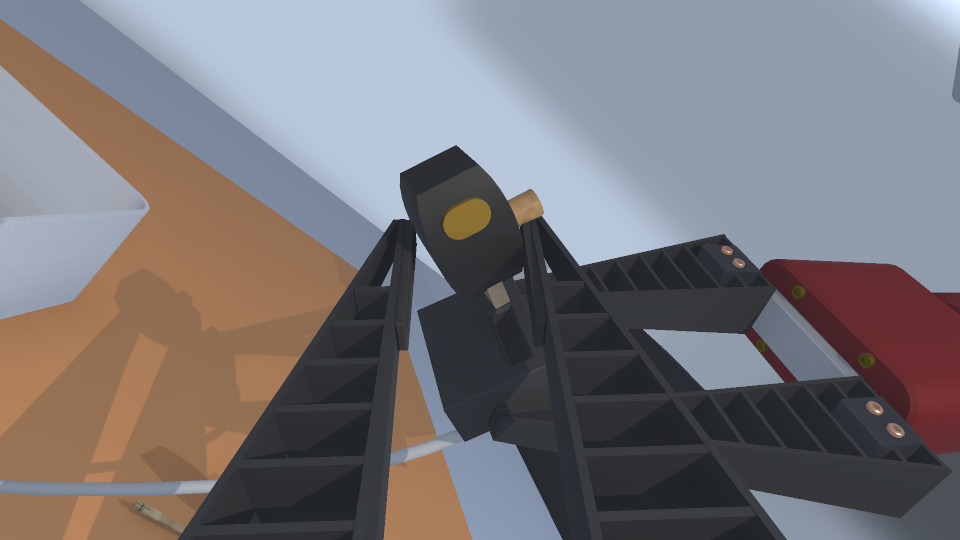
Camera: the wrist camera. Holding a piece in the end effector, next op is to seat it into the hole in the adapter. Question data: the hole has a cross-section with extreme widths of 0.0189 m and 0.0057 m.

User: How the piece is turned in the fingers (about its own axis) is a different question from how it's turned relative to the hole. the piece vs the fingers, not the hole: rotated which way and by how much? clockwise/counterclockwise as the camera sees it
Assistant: counterclockwise, 19°
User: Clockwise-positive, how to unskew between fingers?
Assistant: +19°
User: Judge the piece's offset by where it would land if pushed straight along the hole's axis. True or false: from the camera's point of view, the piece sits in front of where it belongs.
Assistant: False
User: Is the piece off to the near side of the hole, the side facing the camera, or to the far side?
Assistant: far
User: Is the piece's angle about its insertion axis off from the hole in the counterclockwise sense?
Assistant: Yes.
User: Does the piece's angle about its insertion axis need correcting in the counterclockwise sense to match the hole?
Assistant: No.
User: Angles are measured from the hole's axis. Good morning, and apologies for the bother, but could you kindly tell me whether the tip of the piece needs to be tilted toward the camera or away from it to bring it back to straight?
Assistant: Away
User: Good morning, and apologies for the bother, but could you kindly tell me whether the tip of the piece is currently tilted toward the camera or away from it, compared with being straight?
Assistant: Toward
